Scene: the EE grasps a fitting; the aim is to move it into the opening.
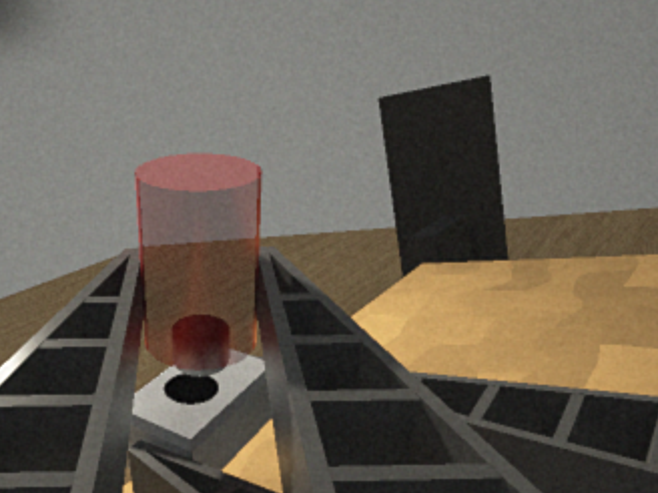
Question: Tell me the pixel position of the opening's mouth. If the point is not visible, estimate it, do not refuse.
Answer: (191, 387)
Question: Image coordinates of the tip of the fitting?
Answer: (201, 361)
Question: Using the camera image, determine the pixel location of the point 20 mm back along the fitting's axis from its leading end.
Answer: (200, 288)
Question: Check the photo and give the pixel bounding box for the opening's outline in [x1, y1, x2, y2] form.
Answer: [163, 372, 219, 404]
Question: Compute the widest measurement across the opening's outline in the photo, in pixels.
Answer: 55
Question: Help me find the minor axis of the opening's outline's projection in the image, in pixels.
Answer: 32
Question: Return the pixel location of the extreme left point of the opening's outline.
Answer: (163, 388)
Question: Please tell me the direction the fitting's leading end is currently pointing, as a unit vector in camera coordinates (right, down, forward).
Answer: [0.00, 0.89, 0.46]
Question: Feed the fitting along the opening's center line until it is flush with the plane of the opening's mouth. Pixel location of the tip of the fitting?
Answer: (201, 391)
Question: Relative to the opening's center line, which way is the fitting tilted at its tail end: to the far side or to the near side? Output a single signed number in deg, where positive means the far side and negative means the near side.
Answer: -0.3
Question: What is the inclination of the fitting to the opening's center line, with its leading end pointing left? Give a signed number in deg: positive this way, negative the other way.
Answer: 0.0
